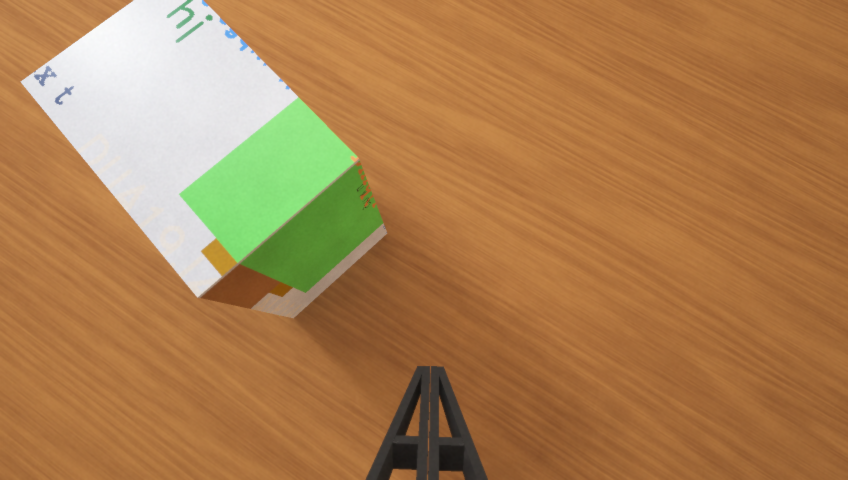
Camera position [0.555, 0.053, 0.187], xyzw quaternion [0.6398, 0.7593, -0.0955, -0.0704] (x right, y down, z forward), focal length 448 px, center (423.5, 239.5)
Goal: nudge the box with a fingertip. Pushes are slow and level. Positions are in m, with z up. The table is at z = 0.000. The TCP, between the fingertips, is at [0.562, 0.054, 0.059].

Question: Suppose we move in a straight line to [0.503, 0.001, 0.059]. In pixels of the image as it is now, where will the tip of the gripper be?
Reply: [294, 150]

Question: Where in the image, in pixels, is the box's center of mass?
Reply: [244, 174]

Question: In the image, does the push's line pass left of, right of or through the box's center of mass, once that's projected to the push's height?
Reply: Right of it

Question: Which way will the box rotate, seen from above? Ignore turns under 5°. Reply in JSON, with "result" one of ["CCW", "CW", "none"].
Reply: {"result": "CCW"}

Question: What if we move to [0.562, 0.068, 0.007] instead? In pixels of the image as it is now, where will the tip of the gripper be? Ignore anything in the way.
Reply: [465, 373]

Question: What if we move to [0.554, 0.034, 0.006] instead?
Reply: [384, 338]

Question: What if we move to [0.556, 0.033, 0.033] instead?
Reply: [371, 342]

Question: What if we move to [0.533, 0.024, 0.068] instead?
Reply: [339, 249]

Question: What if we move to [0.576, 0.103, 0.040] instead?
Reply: [581, 447]

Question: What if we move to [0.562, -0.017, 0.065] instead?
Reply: [172, 328]

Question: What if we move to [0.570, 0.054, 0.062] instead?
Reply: [424, 408]
